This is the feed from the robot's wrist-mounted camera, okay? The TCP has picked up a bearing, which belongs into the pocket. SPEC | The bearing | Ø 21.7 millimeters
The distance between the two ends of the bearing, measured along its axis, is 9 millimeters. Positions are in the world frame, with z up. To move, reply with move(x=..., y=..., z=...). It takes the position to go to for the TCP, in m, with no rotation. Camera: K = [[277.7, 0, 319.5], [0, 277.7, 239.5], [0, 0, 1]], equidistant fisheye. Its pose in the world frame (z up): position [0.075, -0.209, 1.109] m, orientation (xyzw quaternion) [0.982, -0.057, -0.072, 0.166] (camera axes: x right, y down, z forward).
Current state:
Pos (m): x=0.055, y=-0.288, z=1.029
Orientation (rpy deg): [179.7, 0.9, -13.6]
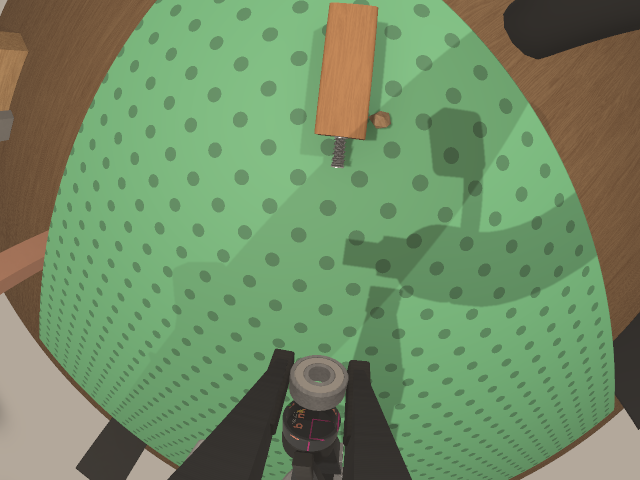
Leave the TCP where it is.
move(x=0.055, y=-0.288, z=1.029)
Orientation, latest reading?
[179.7, 0.9, -13.6]
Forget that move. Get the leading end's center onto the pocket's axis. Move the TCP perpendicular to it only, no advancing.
move(x=0.055, y=-0.288, z=1.029)
